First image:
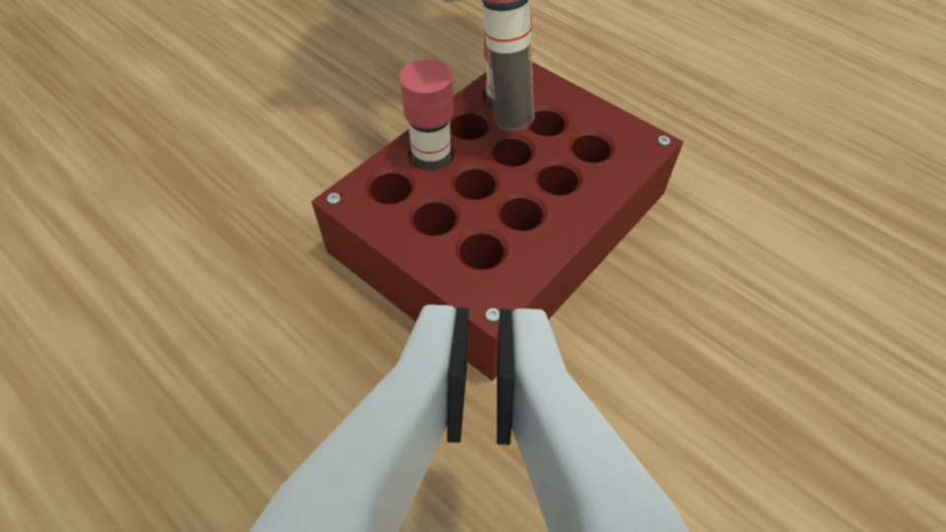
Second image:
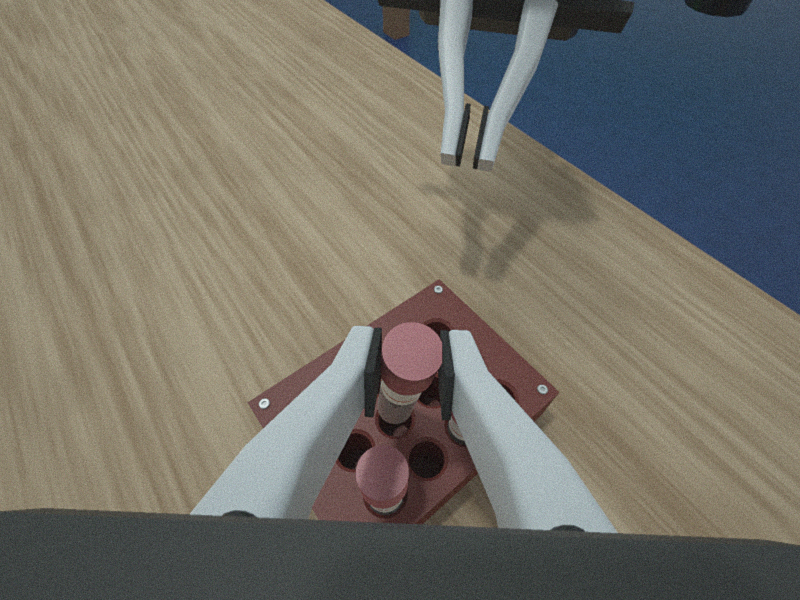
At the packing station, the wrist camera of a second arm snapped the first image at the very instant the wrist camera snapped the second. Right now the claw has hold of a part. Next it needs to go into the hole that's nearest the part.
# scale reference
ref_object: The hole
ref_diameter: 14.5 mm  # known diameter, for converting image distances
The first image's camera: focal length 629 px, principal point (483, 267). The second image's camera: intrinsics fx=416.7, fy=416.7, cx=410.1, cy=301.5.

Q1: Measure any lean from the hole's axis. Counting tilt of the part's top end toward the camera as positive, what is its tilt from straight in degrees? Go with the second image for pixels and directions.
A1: 7.3°
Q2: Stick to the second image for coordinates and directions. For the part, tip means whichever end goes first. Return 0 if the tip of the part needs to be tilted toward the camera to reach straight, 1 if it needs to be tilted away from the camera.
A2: 0
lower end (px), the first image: (514, 120)
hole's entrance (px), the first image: (512, 149)
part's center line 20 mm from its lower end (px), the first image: (510, 69)
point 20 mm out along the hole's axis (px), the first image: (515, 106)
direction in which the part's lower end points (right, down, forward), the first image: [0.10, 0.65, 0.75]
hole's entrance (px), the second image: (395, 418)
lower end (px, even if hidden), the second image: (394, 406)
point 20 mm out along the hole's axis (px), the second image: (394, 400)
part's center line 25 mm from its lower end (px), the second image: (400, 388)
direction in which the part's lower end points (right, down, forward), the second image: [-0.11, 0.47, 0.88]
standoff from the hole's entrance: 13.7 mm
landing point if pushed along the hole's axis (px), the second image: (395, 418)
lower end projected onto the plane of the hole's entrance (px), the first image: (512, 149)
